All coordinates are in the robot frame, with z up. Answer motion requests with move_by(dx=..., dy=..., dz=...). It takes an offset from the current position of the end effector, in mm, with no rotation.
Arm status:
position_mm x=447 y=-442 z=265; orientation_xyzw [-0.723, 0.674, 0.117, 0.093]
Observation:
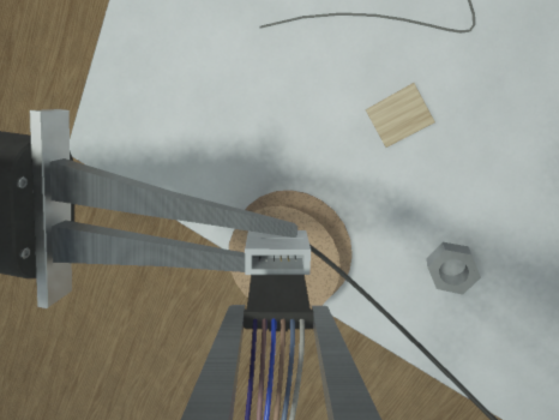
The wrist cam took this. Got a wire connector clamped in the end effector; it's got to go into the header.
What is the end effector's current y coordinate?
-442 mm
